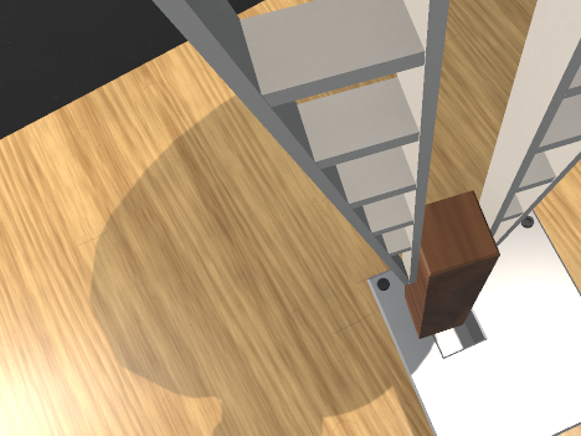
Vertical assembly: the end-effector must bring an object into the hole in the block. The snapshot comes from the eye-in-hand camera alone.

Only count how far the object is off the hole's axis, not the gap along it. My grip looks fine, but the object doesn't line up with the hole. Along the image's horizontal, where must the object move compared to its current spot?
To the right of it.
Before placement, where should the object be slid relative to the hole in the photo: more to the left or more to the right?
It should be slid more to the right.
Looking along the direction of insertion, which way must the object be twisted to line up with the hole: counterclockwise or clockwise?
counterclockwise
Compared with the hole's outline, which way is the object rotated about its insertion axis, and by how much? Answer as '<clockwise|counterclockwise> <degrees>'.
clockwise 5
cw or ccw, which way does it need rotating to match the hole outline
ccw
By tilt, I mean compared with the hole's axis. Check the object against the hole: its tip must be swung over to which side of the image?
Right
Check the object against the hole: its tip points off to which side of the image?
Left
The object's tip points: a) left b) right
a
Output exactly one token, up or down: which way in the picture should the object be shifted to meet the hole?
down
